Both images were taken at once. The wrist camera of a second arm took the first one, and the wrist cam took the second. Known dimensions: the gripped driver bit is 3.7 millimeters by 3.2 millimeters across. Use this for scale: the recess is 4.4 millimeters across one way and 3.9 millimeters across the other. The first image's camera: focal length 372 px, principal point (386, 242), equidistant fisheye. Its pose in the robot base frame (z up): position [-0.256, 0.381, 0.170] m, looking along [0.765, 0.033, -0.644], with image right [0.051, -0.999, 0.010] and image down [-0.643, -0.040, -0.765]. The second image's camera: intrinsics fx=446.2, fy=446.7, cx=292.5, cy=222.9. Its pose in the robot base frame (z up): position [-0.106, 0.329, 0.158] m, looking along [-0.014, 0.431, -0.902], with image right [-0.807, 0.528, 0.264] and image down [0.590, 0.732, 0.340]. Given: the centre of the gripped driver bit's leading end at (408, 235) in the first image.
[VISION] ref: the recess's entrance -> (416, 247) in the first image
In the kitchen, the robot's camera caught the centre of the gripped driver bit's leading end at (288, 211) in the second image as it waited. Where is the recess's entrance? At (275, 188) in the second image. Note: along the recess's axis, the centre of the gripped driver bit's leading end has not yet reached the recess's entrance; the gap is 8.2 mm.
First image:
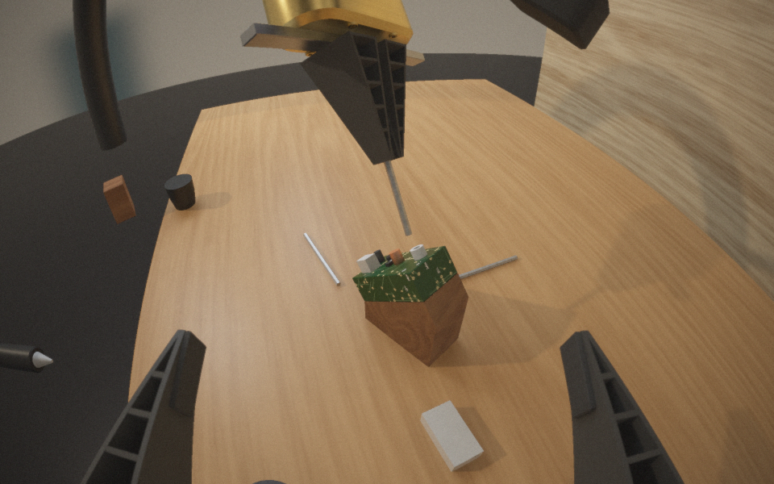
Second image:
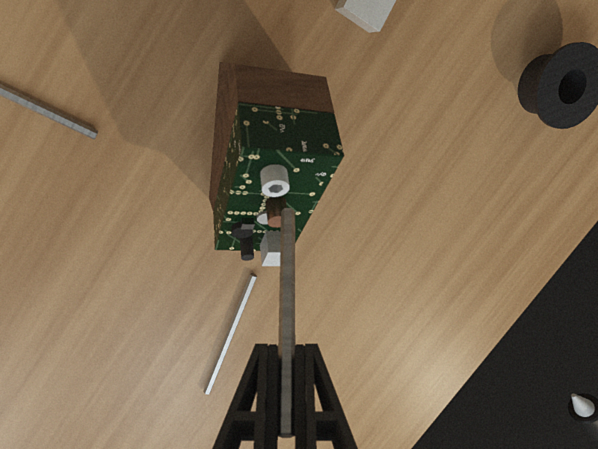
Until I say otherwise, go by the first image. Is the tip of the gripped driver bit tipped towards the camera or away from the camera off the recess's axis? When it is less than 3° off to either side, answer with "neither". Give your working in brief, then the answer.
If it were straight, the gripped driver bit would be seen about 79° from end-on
It's seen about 81° from end-on
Its rear end leans 81 - 79 = 2° away from the camera, so its tip points towards the camera
Answer: neither

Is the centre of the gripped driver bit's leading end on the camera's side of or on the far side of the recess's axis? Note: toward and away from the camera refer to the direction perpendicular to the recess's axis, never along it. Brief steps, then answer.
The first image: tip at (408, 235), recess at (416, 247)
The second image: tip at (288, 211), recess at (275, 188)
Let g be the gap along the axis, d the offset away from the first image's camera, and s the offset to the right in the first image
s ≈ -0.6 mm
In the first image it looks 7.5 mm out along the axis: 0.97 g + 0.22 d = 7.5
In the second image it looks 2.4 mm across the axis (right is positive): -0.83 d - 0.56 s = 2.4
Solving: g = 8.3 mm, d = -2.5 mm
Answer: Camera's side

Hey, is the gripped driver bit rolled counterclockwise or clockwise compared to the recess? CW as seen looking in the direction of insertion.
Counterclockwise
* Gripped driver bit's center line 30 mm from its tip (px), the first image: (392, 178)
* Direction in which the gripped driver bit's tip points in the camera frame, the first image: [0.29, 0.95, 0.15]
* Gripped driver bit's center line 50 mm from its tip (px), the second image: (286, 411)
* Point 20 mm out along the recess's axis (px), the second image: (284, 253)
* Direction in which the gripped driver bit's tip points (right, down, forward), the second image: [0.00, -0.79, 0.61]
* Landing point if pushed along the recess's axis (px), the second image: (284, 185)
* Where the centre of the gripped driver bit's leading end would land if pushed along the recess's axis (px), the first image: (415, 249)
